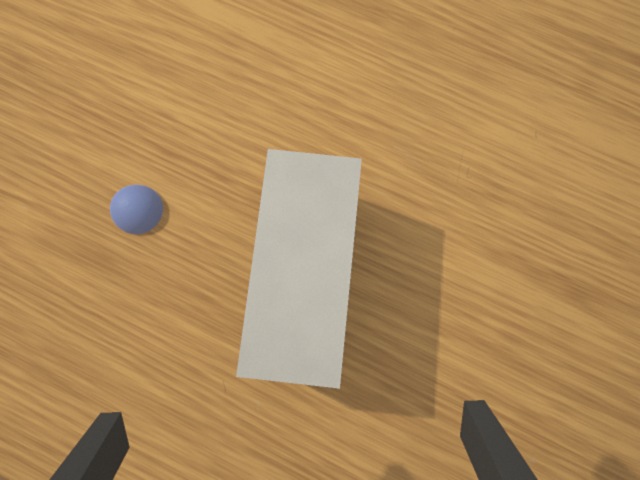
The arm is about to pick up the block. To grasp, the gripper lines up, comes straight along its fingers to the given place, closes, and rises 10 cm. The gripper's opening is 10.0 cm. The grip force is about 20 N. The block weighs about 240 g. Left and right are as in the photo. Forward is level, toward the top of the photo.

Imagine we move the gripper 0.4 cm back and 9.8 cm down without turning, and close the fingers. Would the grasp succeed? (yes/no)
no

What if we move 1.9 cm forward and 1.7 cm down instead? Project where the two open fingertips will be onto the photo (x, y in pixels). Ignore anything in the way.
(154, 356) and (440, 347)

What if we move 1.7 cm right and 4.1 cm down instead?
(216, 400) and (467, 392)
